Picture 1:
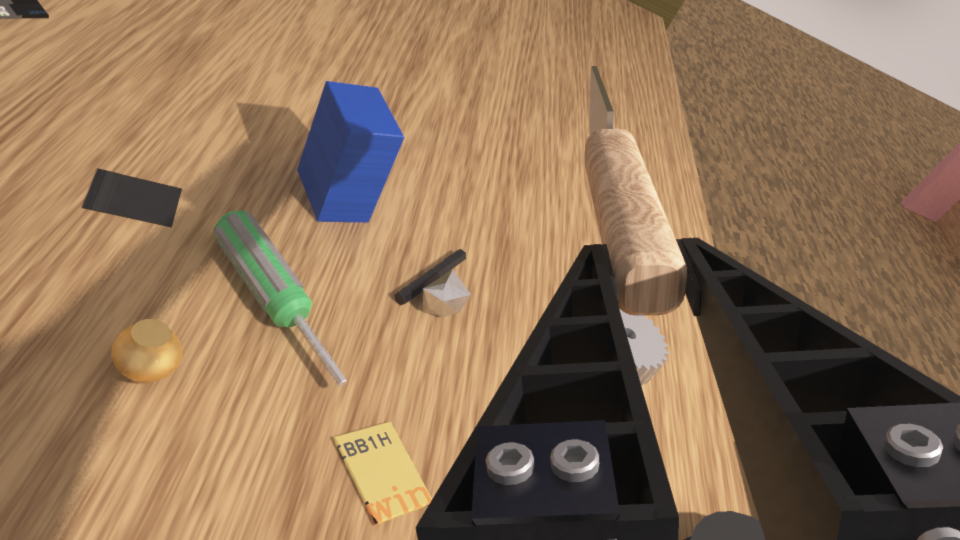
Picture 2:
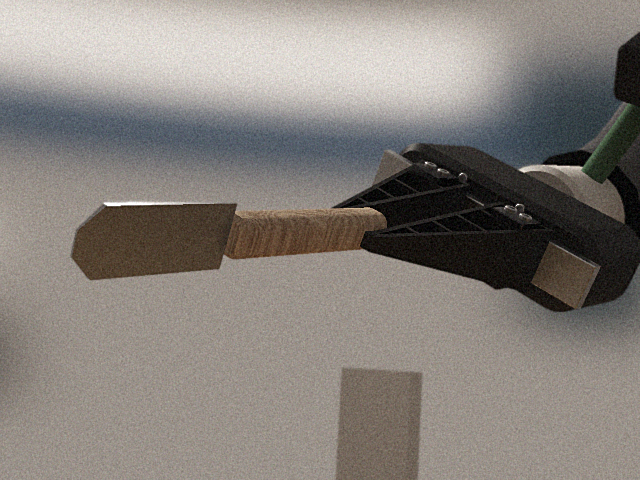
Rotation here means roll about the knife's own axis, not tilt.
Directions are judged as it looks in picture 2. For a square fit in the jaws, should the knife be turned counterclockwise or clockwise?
clockwise

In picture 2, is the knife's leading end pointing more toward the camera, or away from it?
toward

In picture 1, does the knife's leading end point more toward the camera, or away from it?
away

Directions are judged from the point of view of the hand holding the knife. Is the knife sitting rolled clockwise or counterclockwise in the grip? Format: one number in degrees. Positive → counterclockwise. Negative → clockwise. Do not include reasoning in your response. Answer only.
-3.0

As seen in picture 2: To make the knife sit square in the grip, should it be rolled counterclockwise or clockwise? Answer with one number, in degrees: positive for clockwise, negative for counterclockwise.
3.0
